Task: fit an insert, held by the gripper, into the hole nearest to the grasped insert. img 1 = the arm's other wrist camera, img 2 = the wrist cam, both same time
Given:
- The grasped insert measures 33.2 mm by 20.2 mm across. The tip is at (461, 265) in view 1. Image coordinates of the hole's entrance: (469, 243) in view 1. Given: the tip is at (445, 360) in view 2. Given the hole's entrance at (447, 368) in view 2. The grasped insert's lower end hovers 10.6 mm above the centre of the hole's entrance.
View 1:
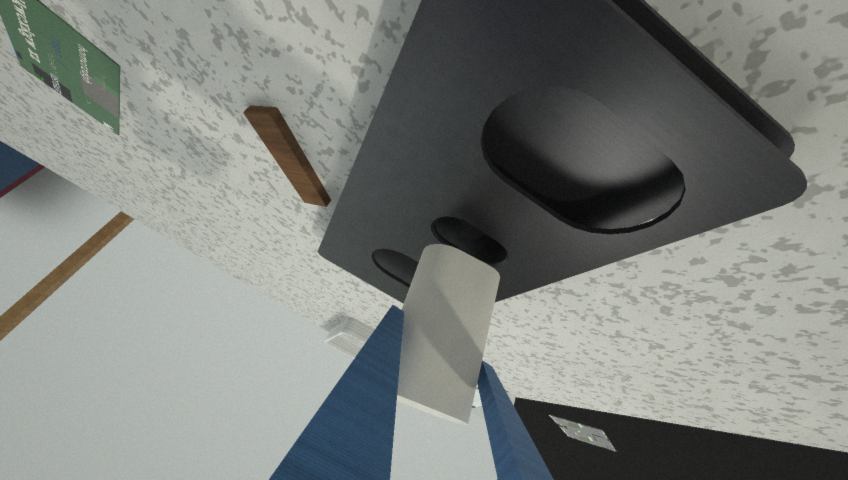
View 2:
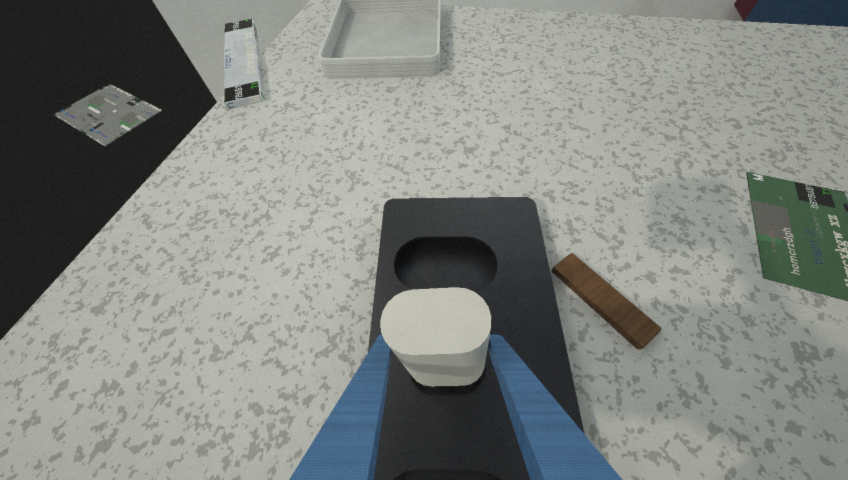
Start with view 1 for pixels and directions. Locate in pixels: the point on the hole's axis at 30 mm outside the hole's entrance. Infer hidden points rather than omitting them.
(444, 306)

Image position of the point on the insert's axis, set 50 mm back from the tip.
(423, 395)

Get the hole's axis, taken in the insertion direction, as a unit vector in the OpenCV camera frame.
[0.37, -0.78, 0.51]

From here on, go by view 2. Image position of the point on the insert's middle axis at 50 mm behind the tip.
(435, 323)

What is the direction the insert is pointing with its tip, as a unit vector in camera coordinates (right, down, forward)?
[0.12, 0.54, 0.83]

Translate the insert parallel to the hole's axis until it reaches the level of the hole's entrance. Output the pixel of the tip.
(445, 366)

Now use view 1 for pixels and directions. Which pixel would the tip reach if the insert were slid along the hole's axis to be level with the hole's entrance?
(469, 245)

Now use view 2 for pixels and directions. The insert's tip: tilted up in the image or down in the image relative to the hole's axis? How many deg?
0°

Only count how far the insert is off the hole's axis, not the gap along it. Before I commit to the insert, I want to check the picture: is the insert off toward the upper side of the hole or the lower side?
It's off toward the upper side in the picture.

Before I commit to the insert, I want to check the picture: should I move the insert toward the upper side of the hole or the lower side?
Move it toward the lower side in the picture.

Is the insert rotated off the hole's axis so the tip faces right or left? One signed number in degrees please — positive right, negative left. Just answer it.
4

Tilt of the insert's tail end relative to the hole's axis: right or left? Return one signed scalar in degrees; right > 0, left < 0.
-4

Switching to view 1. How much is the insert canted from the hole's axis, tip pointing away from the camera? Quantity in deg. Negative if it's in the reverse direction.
-1
